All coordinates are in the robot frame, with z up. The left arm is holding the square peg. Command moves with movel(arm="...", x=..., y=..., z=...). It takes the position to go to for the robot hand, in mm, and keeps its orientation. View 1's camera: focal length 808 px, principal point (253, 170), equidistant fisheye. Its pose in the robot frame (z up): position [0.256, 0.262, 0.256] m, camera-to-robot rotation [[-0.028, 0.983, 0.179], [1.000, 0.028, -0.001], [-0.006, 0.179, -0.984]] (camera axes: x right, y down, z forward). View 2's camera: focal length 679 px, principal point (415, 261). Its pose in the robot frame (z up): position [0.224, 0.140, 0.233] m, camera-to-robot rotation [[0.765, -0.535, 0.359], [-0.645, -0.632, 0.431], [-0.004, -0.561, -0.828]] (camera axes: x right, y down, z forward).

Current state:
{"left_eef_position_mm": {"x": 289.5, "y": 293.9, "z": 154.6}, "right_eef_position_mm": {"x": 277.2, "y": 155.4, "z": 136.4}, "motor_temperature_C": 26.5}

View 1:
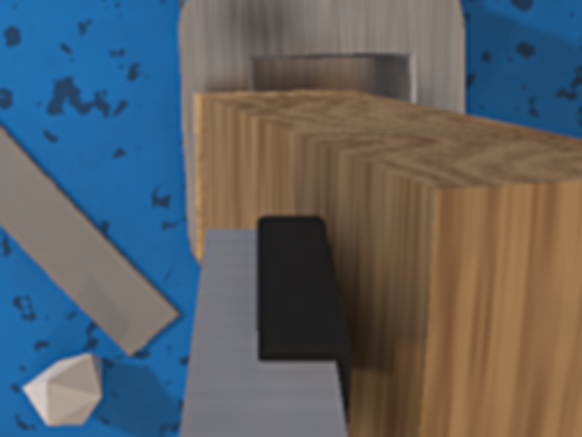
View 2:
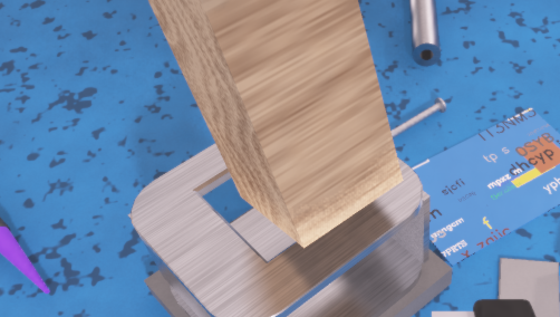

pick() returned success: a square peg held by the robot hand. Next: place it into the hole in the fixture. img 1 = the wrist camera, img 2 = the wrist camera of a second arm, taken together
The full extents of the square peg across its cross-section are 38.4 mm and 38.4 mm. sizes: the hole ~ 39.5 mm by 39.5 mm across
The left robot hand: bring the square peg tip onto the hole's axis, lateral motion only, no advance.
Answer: movel(arm="left", x=281.9, y=308.8, z=154.6)
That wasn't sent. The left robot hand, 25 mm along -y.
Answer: movel(arm="left", x=289.5, y=268.9, z=154.6)
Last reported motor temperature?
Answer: 26.5 C
